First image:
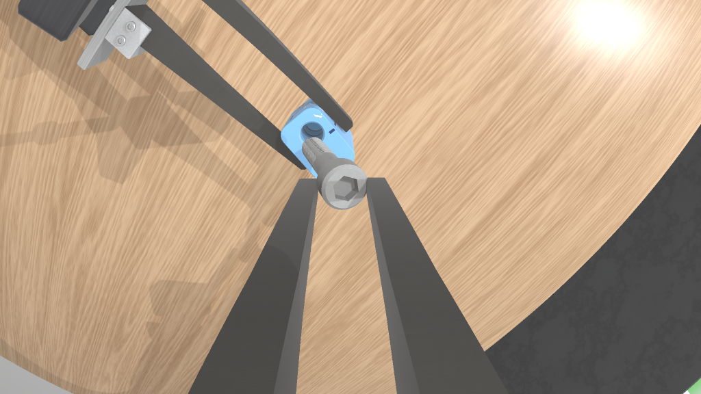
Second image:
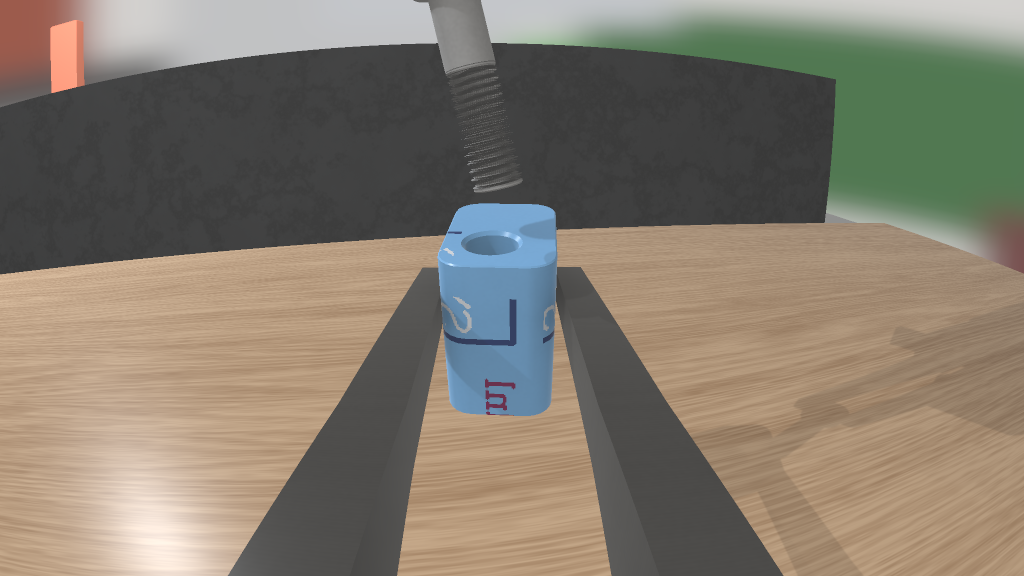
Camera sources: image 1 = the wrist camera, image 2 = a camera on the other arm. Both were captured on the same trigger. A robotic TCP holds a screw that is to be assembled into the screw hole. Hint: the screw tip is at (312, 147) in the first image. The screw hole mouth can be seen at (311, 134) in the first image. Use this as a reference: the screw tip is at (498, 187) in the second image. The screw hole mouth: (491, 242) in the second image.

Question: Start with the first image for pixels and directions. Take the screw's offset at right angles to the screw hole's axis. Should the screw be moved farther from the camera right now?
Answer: No
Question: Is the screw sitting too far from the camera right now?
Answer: Yes
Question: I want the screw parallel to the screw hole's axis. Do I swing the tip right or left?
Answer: right
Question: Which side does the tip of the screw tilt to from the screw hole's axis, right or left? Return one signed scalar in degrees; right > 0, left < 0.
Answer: -16
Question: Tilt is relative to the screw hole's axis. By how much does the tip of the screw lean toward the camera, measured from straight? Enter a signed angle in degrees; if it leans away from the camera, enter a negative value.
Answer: -5°
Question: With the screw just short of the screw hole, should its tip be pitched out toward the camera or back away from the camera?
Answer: Out toward the camera
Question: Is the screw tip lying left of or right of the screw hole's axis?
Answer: right
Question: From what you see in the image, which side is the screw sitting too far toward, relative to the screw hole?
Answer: The right
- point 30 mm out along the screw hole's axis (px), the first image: (305, 154)
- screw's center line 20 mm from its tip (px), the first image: (324, 161)
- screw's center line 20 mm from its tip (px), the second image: (474, 86)
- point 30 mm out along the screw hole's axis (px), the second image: (488, 86)
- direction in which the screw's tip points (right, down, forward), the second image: [0.22, 0.93, 0.29]
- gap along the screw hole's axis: 10.2 mm
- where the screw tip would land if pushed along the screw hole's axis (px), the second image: (499, 235)
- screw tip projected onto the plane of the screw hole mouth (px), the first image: (314, 141)
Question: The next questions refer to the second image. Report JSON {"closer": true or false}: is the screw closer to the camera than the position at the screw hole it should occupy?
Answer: {"closer": false}
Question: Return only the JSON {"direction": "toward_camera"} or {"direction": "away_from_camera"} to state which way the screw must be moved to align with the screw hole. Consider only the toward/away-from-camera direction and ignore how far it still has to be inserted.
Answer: {"direction": "toward_camera"}
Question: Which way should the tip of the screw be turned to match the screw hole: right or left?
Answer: Left
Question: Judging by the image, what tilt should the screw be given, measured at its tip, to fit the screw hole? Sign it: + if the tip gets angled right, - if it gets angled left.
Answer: -12°
